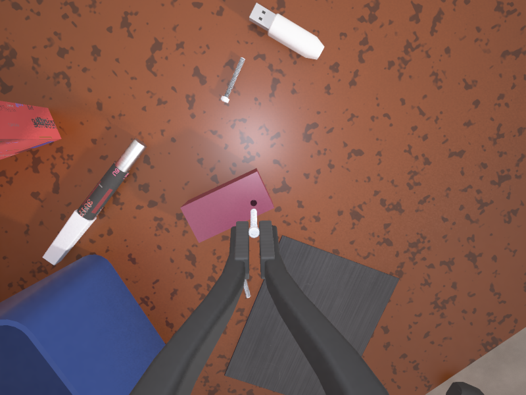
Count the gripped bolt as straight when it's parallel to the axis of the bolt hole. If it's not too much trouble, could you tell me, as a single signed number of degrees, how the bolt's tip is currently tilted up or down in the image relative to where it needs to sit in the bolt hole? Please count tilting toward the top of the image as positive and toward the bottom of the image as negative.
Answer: +8°
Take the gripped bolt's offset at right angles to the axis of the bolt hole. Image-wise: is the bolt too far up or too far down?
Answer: Too far down
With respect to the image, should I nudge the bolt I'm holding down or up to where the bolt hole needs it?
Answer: up
